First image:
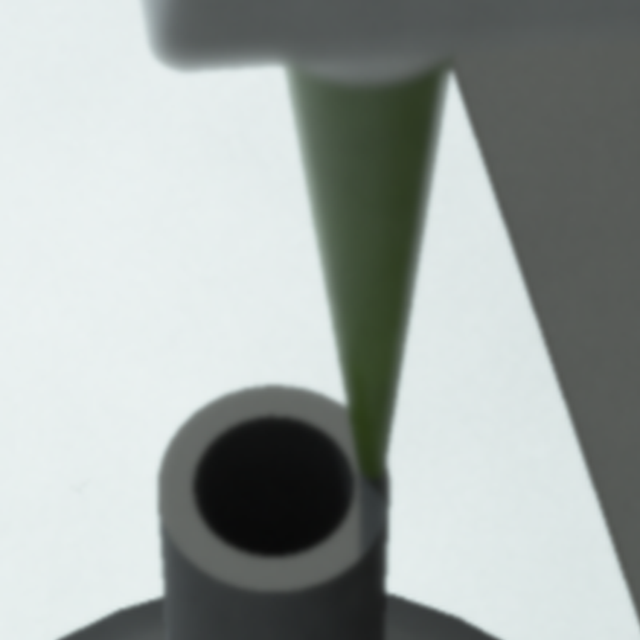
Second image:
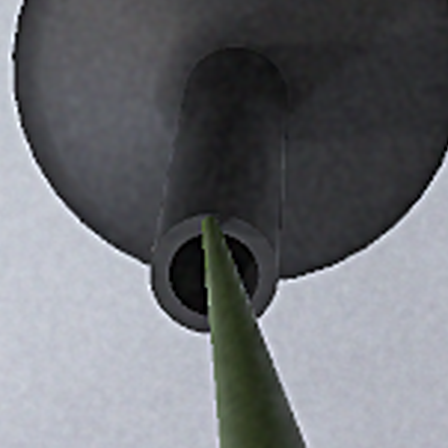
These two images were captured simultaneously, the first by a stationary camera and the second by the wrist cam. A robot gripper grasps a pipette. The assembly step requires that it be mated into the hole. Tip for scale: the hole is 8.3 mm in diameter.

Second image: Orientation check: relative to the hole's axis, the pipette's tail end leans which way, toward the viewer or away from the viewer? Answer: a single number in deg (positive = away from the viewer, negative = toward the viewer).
1
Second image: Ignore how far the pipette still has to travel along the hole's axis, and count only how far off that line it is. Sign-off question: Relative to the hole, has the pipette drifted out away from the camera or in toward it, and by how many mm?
In toward the camera, 5 mm
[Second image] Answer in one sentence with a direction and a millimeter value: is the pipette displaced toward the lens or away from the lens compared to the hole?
It is displaced 5 mm toward the lens.
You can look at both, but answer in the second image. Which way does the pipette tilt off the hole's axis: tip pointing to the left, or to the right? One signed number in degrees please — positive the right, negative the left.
-8
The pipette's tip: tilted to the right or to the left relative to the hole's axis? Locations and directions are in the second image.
Left
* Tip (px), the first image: (372, 465)
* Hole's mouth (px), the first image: (273, 486)
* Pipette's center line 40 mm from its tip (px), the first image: (368, 131)
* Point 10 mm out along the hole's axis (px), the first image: (272, 389)
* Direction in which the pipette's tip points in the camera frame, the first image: [0.07, 0.33, 0.94]
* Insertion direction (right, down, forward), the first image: [0.05, 0.46, 0.88]
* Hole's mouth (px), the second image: (213, 274)
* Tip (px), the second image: (210, 223)
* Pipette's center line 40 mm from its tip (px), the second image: (258, 432)
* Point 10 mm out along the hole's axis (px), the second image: (208, 317)
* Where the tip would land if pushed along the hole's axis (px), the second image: (210, 222)
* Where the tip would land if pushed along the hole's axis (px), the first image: (371, 467)
